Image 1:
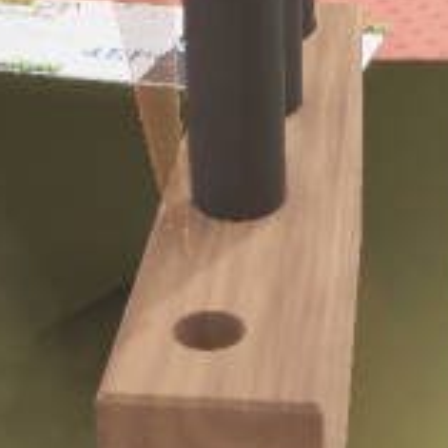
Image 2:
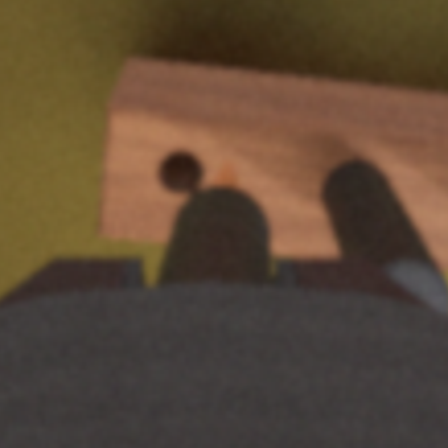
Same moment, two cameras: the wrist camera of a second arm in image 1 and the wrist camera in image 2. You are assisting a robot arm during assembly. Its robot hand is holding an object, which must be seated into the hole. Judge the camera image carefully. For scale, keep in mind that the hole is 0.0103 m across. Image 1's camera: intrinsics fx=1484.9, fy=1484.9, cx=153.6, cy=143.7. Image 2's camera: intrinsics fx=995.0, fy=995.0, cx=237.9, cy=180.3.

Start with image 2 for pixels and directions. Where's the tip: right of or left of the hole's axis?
Right
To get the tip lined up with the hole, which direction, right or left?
Left
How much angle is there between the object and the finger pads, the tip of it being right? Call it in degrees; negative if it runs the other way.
2
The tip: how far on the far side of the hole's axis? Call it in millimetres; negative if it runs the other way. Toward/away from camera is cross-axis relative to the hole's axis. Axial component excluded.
-4
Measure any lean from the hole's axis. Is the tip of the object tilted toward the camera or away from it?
away
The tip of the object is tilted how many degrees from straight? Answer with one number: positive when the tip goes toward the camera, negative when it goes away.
-5°
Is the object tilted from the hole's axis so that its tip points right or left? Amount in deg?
2° right
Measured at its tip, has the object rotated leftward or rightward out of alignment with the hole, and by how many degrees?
Rightward, 2°
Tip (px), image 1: (182, 253)
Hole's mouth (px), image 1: (209, 330)
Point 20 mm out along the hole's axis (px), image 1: (203, 201)
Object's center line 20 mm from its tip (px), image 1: (162, 128)
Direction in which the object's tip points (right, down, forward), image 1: [0.14, 0.88, 0.45]
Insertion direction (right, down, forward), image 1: [0.05, 0.90, 0.42]
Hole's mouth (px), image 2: (180, 173)
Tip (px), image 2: (228, 165)
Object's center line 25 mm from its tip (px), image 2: (225, 192)
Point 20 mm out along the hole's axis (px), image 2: (178, 203)
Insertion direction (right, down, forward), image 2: [-0.03, -0.30, 0.95]
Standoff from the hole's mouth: 7 mm
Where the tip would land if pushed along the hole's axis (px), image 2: (227, 156)
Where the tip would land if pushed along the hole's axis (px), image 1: (184, 293)
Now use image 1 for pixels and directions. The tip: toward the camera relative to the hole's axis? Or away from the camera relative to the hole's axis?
Away
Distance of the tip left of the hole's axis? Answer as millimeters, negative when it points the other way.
3
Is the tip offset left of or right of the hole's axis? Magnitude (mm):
3 mm left
